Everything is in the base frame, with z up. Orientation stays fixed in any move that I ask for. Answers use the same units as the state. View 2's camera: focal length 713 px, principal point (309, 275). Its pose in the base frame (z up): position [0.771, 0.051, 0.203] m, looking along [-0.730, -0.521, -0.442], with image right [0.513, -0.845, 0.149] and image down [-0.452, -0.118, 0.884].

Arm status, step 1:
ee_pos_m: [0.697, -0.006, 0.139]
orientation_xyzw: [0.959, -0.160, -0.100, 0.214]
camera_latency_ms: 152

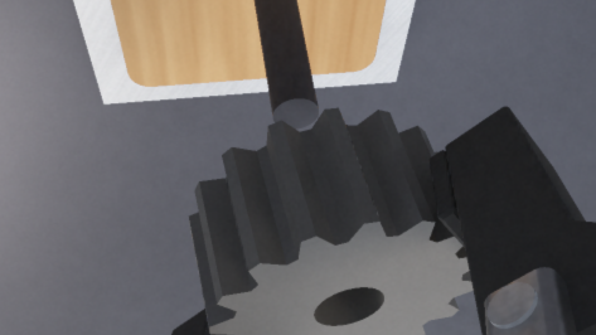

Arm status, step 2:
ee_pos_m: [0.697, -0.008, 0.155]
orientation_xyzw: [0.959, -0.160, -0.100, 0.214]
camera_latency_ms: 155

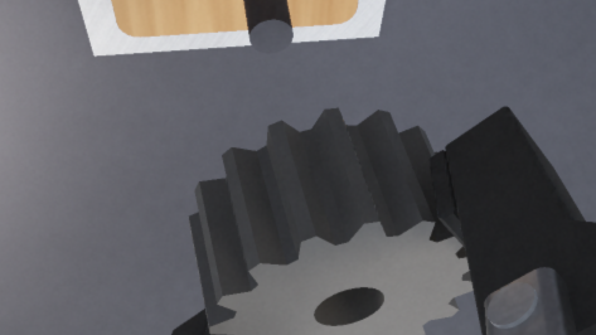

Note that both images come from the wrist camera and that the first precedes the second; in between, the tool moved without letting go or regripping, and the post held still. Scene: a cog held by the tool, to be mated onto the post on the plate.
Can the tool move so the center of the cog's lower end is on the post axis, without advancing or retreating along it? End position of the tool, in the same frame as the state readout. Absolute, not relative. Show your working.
Now at [0.697, -0.008, 0.155]
Move by [0.000, 0.003, 0.000]
x: 0.697 + 0.000 = 0.697
y: -0.008 + 0.003 = -0.005
z: 0.155 + 0.000 = 0.155
=> [0.697, -0.005, 0.155]

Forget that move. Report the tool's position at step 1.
[0.697, -0.006, 0.139]
